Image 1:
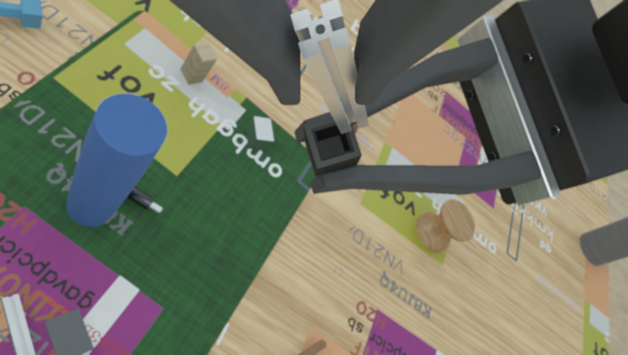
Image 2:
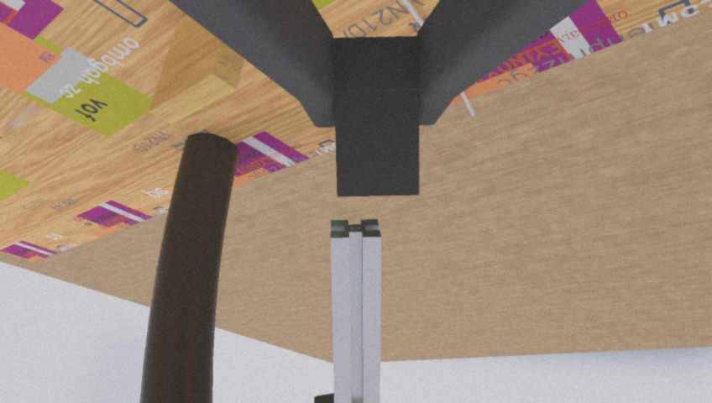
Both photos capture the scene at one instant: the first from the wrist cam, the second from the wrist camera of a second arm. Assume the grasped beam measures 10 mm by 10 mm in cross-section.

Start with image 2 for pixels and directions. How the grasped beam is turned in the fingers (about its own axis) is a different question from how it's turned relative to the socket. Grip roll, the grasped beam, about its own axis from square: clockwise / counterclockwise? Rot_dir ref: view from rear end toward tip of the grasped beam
Counterclockwise
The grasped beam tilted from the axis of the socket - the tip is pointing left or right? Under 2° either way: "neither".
neither
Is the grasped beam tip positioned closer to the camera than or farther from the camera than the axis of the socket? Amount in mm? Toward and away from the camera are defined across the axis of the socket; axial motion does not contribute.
Closer, 8.1 mm
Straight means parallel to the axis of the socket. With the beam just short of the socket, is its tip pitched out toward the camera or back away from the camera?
Out toward the camera
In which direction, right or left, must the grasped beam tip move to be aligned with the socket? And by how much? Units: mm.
Right, 4.7 mm
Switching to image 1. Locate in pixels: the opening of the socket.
[332, 140]
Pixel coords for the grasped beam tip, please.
[351, 116]
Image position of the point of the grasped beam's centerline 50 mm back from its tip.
[335, 70]
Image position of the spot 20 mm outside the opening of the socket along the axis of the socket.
[335, 126]
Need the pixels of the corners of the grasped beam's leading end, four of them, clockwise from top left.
[333, 107], [361, 98], [369, 125], [341, 133]
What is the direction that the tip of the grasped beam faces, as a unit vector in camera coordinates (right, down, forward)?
[0.15, 0.11, 0.98]
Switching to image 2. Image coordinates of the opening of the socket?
[376, 189]
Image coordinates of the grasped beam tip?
[355, 228]
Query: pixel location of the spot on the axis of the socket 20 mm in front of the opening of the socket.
[378, 278]
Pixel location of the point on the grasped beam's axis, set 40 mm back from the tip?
[356, 392]
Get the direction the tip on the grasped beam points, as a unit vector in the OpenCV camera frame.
[-0.01, -0.95, -0.32]
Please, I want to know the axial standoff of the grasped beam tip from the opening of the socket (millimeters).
6.6 mm
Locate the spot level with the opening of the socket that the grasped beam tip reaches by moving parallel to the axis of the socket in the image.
[354, 196]
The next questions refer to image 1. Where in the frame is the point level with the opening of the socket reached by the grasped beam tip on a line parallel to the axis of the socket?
[350, 121]
